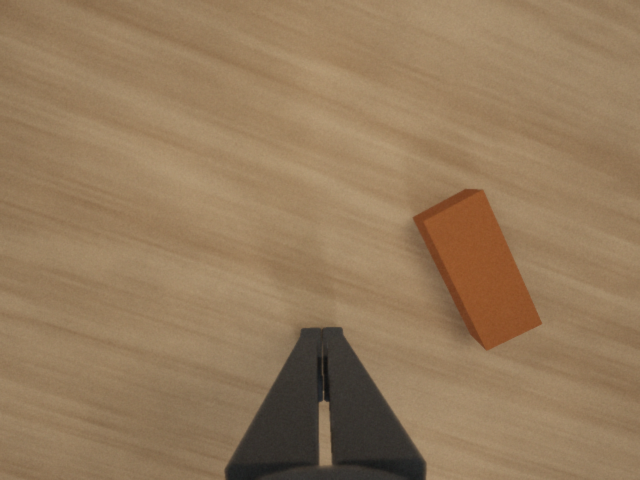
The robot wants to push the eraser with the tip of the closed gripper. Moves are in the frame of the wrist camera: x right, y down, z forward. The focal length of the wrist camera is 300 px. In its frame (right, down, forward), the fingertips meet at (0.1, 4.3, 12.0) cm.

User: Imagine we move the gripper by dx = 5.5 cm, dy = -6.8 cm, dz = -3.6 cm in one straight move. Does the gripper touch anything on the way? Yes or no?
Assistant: No

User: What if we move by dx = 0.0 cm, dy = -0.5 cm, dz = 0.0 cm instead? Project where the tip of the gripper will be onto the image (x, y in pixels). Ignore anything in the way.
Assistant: (322, 336)
